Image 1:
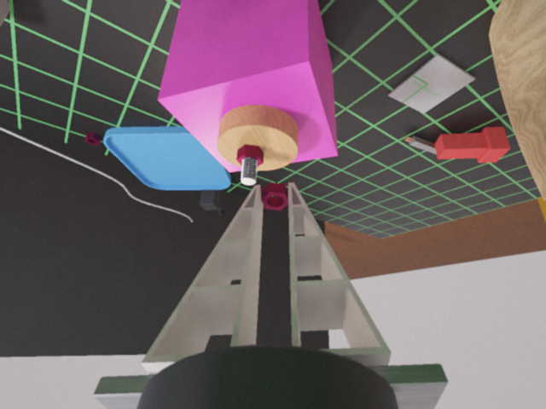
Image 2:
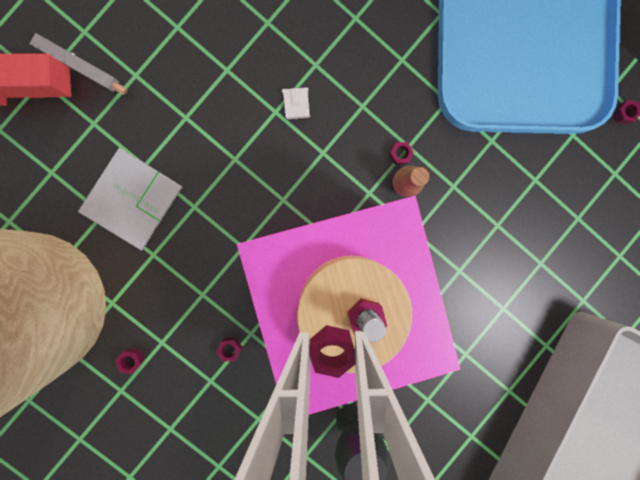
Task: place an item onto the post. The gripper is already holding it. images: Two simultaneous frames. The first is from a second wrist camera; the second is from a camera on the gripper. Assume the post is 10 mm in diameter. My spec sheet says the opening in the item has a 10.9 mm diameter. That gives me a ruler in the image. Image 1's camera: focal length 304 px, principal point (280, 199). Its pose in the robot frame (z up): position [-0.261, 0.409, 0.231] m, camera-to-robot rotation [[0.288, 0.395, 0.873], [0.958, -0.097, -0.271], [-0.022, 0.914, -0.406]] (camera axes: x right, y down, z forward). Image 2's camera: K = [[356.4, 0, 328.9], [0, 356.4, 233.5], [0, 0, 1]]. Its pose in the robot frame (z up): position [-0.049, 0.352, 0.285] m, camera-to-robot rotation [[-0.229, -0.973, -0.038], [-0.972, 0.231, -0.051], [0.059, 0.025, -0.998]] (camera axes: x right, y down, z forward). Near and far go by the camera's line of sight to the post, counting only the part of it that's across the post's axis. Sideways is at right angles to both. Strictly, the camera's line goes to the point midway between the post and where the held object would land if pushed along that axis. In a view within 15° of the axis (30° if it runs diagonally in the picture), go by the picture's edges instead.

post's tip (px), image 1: (248, 181)
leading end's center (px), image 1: (275, 191)
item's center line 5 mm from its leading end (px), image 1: (275, 197)
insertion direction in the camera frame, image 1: [0.02, -0.91, 0.41]
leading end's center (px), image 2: (332, 344)
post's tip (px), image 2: (374, 330)
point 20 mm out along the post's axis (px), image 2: (384, 347)
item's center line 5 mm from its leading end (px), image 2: (332, 352)
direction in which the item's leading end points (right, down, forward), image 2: [0.00, -0.32, 0.95]
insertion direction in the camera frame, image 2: [-0.06, -0.03, 1.00]
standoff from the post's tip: 8.3 mm
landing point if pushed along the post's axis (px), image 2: (330, 337)
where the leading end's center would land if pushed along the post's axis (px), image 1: (275, 179)

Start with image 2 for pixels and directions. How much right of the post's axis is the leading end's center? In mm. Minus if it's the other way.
-17.7

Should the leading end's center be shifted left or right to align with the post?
right

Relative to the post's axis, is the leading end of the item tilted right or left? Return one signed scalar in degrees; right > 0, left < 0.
9

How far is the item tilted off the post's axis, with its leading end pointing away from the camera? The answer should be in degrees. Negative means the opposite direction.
-15

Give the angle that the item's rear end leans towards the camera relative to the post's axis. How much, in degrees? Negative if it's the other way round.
-15
